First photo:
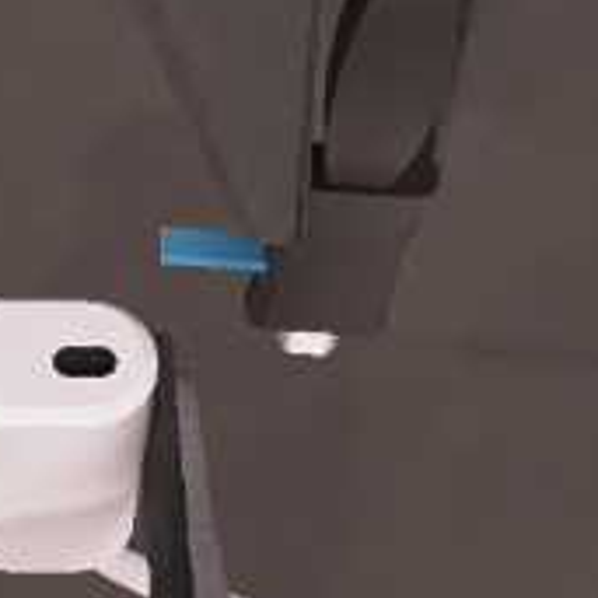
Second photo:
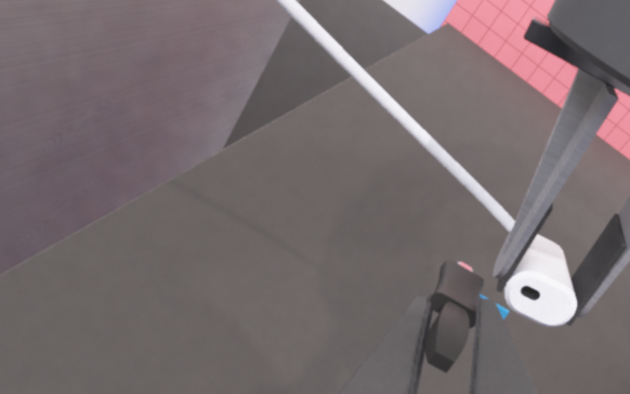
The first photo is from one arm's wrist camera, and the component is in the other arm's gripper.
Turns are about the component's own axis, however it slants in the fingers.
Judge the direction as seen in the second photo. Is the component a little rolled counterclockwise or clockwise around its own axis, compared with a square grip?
Clockwise
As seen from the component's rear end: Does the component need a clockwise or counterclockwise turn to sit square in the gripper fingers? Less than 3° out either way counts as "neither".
Counterclockwise
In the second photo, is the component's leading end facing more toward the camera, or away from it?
Away
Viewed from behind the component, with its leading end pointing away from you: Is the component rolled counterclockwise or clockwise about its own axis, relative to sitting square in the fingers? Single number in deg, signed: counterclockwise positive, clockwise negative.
-30
